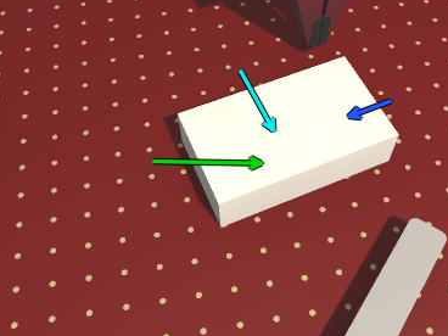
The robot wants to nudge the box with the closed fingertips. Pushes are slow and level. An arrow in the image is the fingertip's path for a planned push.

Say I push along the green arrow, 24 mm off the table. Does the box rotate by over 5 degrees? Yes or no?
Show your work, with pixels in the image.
The push goes from (153, 161) to (260, 163).
In the image, it goes mostly right.
The center of mass is at (285, 137). Projected to the push's height, it's at (286, 131).
The push's line passes below the center of mass.
Pushing right, below the center of mass, turns it counterclockwise.
Answer: Yes
